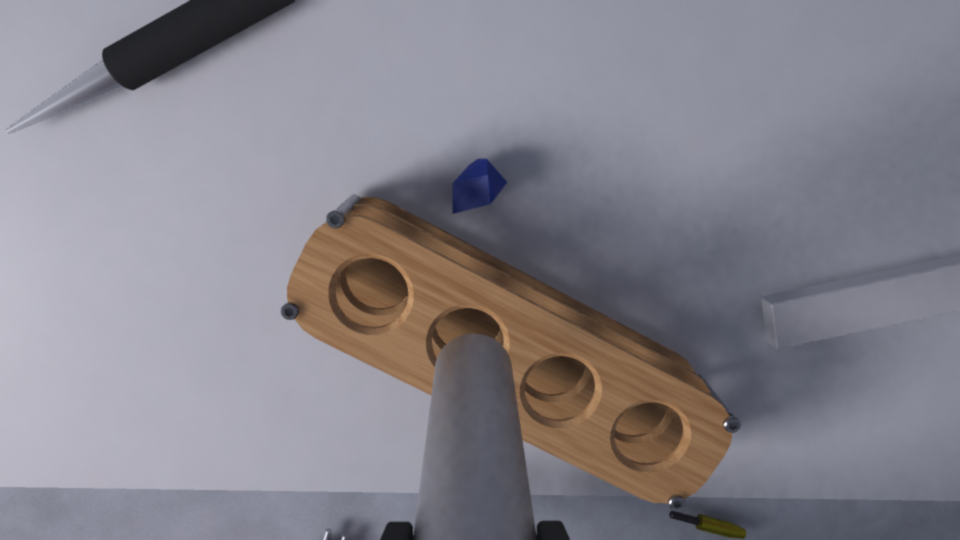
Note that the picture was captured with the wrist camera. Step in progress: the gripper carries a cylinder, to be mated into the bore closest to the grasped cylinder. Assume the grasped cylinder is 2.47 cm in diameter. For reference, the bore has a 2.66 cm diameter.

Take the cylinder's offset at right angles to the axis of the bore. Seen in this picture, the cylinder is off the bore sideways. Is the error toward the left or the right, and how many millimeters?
Toward the right, 2.0 mm
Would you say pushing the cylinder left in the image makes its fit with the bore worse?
No
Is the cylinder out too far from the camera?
No
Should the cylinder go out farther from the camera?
Yes
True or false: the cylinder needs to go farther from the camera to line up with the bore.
True
